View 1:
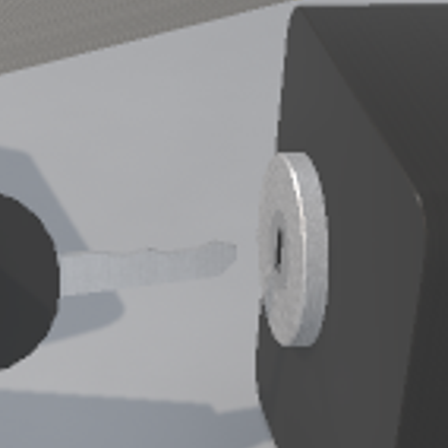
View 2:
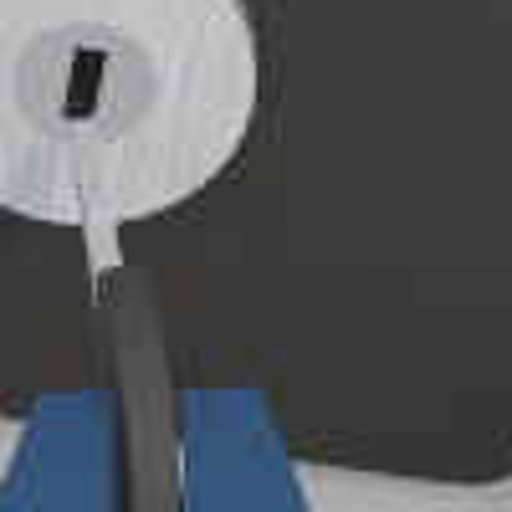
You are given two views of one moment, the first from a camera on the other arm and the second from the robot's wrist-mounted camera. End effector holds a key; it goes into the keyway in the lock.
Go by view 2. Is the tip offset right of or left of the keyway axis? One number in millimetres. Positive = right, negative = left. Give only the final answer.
0
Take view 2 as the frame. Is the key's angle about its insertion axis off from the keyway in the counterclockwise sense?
Yes.
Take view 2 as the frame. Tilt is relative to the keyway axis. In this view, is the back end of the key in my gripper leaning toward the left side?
No
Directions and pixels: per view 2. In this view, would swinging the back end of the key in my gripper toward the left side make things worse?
No
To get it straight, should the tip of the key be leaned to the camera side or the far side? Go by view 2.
Lean it 2° to the far side.
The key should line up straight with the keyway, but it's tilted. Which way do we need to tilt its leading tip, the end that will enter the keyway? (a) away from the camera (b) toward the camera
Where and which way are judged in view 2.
a
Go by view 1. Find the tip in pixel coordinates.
[234, 251]
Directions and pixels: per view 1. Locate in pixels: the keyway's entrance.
[279, 250]
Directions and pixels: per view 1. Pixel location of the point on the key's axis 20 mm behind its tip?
[110, 267]
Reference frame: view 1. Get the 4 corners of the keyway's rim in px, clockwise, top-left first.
[279, 224], [283, 233], [279, 275], [275, 266]
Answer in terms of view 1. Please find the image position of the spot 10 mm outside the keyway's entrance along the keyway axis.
[216, 252]
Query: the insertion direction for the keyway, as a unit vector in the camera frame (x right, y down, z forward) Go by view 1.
[0.98, -0.04, 0.17]
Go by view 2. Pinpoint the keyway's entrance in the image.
[84, 84]
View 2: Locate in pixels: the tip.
[82, 129]
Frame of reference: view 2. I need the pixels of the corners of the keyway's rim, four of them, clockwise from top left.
[75, 46], [107, 51], [92, 122], [60, 117]
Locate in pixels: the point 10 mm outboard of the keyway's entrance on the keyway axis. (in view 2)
[80, 148]
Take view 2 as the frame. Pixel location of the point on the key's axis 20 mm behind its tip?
[107, 277]
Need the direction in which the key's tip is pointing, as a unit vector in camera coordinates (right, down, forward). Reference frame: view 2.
[-0.14, -0.46, 0.88]
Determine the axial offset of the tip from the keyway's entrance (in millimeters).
7
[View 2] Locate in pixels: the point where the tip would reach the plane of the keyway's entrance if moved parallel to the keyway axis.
[84, 84]
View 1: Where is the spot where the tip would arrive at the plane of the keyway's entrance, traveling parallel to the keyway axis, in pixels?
[279, 250]
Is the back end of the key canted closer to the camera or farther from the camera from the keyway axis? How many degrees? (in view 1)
6 degrees closer
